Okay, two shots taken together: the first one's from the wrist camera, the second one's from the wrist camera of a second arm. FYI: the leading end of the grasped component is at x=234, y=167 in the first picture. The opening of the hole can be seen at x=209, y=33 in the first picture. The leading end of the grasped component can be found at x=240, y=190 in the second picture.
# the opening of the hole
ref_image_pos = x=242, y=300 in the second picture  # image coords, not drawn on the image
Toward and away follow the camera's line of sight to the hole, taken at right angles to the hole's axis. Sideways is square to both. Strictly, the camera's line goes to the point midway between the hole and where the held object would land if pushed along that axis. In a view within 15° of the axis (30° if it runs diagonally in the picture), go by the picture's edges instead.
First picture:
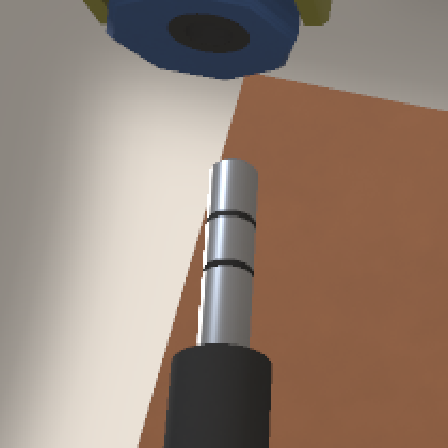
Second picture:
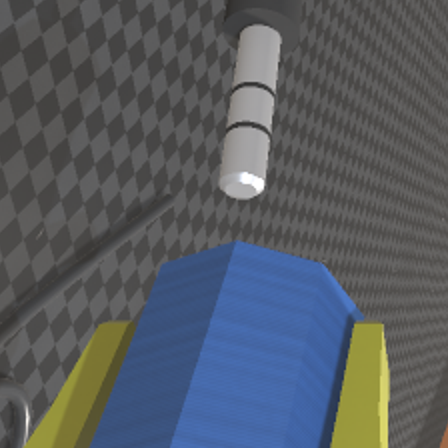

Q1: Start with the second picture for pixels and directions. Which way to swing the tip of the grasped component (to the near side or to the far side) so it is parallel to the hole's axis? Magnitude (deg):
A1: Near side, 12 deg
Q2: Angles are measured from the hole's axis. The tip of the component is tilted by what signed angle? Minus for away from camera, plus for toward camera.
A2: -12°
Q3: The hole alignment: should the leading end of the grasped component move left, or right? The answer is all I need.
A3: Right
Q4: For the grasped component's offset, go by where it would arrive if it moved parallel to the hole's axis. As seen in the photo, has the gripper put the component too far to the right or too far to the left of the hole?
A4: It has put it too far to the left.
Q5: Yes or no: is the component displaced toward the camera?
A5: No
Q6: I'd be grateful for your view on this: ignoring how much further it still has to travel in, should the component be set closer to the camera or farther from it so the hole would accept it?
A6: closer
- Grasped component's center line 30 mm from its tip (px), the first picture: x=222, y=365
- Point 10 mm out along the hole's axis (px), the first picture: x=204, y=98
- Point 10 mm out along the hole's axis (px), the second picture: x=259, y=243
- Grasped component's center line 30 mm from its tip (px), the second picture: x=261, y=33
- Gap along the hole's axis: 20.2 mm
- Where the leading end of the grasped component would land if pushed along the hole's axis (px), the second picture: x=204, y=300
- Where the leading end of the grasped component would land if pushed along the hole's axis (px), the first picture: x=244, y=34
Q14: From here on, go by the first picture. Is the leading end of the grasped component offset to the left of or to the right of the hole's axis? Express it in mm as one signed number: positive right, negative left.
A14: 4.7
